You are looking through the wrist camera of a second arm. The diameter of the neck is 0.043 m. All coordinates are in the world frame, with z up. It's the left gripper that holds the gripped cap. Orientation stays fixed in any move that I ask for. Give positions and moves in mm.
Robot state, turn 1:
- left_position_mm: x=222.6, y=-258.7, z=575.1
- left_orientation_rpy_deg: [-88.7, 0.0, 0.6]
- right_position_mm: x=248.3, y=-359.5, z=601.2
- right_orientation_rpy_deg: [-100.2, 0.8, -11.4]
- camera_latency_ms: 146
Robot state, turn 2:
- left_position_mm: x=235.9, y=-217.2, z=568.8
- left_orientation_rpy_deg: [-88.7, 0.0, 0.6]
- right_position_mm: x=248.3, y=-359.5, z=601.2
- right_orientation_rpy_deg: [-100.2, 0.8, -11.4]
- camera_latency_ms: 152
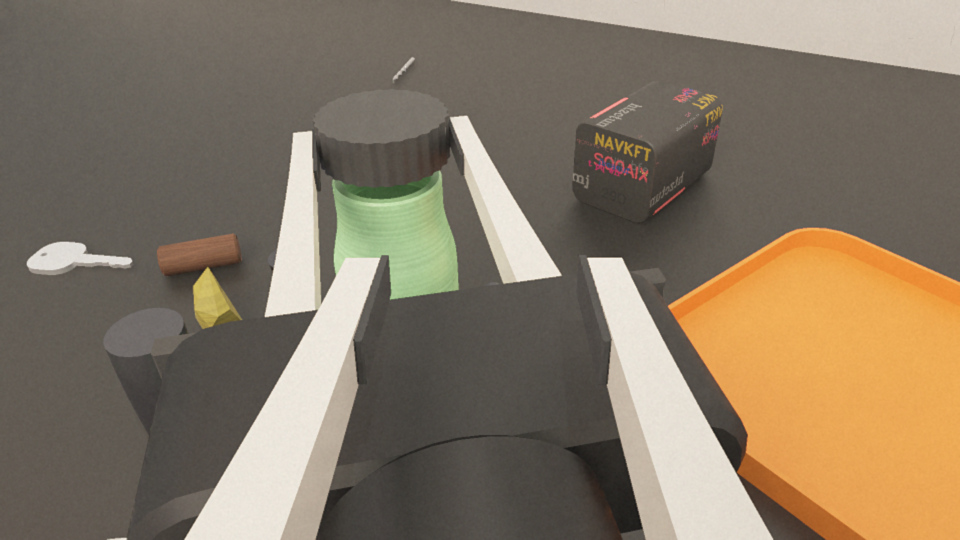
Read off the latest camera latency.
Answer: 152 ms
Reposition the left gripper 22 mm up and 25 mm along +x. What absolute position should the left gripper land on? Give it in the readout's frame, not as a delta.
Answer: x=260.9, y=-217.2, z=590.8
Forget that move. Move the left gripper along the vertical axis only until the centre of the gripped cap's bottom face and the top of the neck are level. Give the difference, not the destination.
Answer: x=0.0, y=0.0, z=-9.1
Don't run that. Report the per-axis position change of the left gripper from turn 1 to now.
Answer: x=13.3, y=41.5, z=-6.3
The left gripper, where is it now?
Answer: x=235.9, y=-217.2, z=568.8
